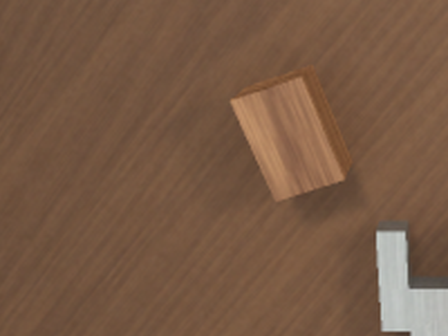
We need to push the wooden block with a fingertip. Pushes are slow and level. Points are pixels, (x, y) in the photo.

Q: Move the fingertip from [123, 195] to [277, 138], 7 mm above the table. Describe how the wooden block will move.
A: It slides along with almost no turn.

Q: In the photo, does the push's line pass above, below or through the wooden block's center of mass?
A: Through it

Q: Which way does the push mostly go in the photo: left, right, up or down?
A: right
